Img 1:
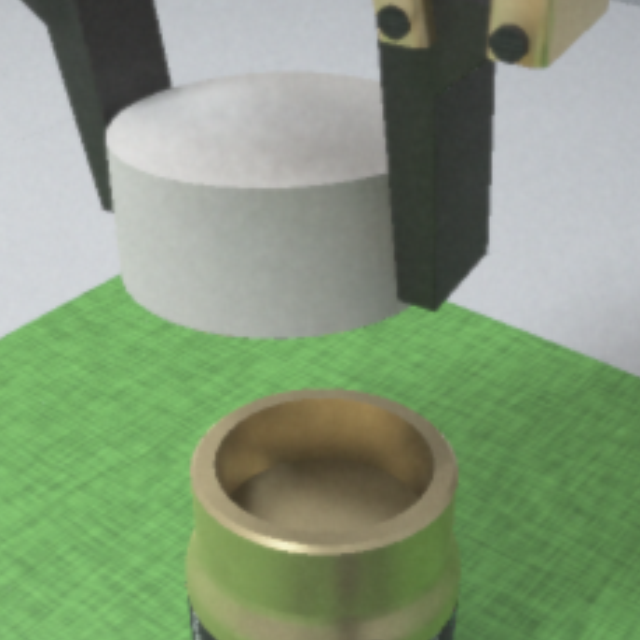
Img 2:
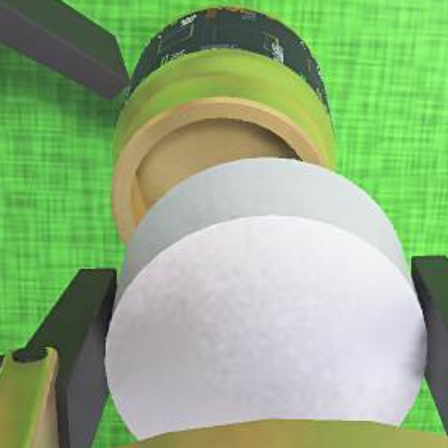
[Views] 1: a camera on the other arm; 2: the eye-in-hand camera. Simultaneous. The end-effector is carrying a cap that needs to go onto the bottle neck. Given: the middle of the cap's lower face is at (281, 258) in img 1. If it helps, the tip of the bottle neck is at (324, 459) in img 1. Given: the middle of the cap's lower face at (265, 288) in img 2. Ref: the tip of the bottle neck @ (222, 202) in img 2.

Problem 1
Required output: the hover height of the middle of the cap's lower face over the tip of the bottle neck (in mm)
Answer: 37.7
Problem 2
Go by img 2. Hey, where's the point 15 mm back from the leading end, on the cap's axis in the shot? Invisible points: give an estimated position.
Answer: (267, 331)
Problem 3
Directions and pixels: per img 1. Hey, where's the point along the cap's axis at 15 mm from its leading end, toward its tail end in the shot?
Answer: (279, 174)
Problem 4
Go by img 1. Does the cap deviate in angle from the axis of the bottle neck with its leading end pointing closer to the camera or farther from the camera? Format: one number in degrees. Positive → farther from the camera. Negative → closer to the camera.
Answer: 0
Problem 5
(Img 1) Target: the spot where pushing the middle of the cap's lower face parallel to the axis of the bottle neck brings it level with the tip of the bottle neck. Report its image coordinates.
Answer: (285, 443)
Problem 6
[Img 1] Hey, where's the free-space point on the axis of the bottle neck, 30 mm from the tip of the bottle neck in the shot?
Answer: (325, 313)
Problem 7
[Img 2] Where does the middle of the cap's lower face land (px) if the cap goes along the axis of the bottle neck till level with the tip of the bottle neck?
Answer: (263, 202)
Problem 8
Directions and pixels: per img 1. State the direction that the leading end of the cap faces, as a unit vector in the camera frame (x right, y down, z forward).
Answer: [0.03, 0.77, 0.64]
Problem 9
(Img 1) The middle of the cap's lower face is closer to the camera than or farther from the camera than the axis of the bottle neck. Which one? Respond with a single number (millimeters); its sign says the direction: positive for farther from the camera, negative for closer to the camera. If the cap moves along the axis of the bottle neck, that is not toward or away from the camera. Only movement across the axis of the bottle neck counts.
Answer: +5.2
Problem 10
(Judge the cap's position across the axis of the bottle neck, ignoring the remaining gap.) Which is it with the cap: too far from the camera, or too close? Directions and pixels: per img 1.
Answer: Too far from the camera, 5.2 mm.
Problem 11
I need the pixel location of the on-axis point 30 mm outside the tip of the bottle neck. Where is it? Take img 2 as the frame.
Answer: (218, 269)
